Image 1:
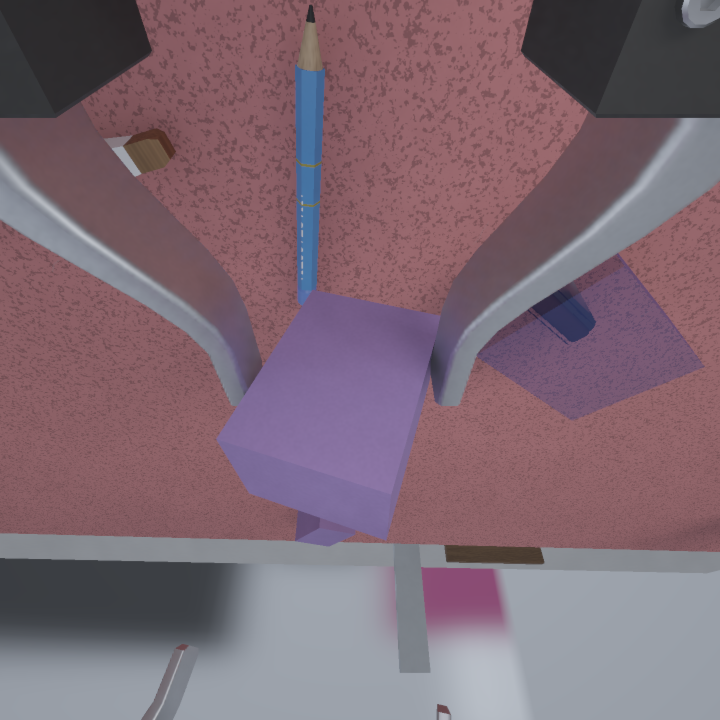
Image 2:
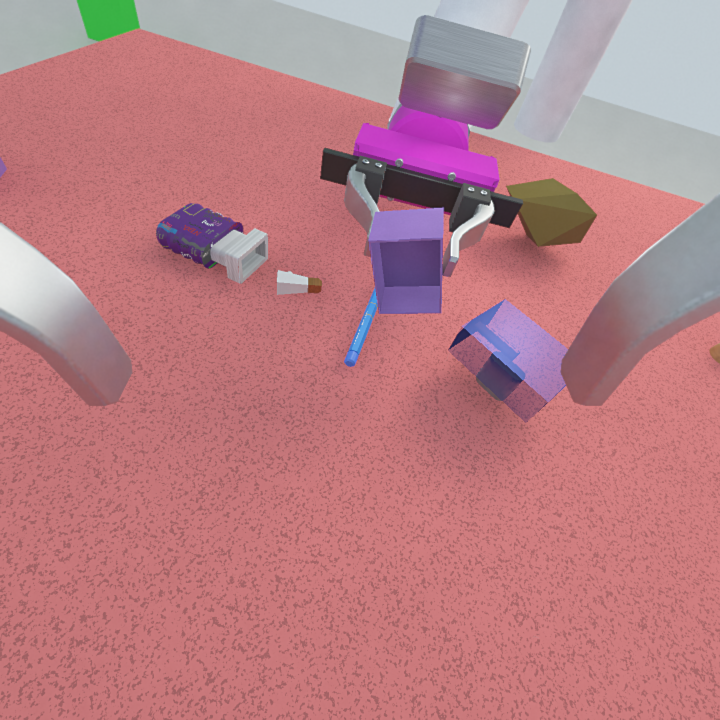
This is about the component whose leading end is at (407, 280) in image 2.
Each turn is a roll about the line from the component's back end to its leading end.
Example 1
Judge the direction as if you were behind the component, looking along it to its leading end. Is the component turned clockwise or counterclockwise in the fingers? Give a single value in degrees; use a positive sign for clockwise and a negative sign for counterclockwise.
18
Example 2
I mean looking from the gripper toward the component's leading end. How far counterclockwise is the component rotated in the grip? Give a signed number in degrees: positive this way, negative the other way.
-18
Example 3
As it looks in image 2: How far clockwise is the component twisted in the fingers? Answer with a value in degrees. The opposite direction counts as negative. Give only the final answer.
-18
